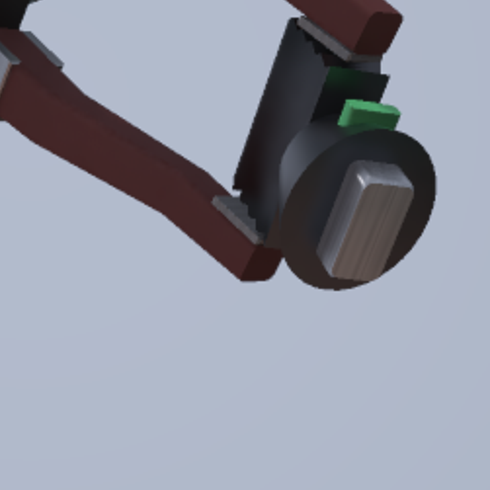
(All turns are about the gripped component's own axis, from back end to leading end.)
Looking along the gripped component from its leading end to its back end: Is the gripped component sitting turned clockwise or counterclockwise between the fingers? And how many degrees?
6 deg counterclockwise
